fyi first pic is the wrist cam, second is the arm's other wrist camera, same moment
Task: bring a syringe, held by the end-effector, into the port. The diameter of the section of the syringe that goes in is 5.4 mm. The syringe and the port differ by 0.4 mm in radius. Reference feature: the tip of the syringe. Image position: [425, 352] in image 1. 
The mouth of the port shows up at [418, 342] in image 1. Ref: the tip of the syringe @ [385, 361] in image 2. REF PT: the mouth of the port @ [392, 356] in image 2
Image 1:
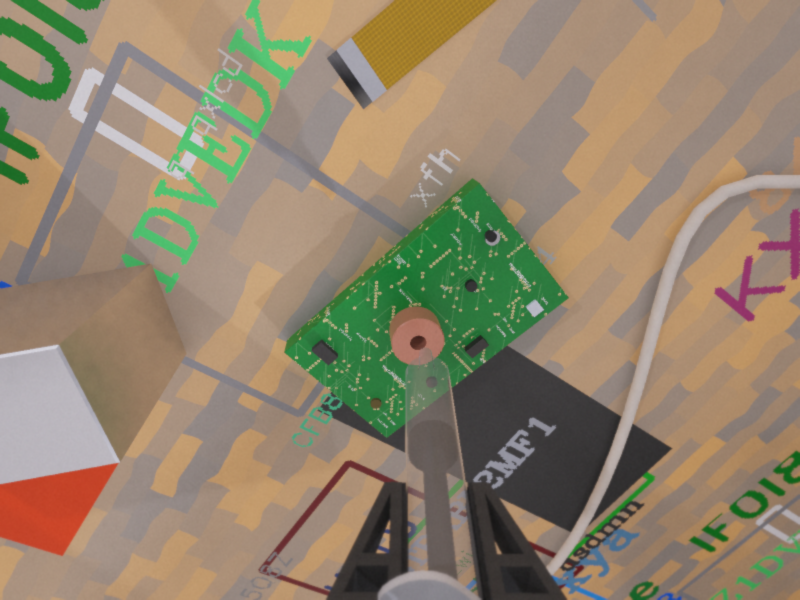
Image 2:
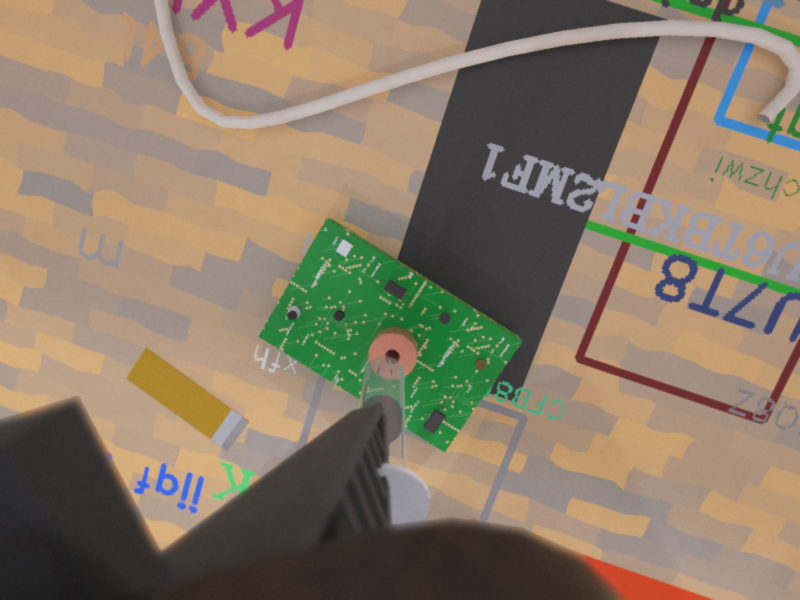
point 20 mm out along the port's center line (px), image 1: [426, 372]
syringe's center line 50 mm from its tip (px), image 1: [433, 461]
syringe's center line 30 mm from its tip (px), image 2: [382, 396]
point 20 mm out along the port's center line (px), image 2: [387, 371]
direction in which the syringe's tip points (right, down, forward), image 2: [0.00, -0.25, 0.97]
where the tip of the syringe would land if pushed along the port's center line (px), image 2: [388, 354]
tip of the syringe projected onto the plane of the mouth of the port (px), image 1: [421, 339]
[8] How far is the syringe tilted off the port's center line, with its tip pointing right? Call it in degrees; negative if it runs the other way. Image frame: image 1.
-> 7
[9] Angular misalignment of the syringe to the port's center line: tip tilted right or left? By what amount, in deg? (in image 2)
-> left, 6°
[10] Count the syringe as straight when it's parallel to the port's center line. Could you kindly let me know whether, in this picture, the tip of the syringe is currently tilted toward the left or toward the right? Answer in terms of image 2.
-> The tip is tilted toward the left.
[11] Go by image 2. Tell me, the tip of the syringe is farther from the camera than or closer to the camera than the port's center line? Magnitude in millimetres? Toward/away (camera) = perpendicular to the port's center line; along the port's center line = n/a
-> closer, 0.1 mm
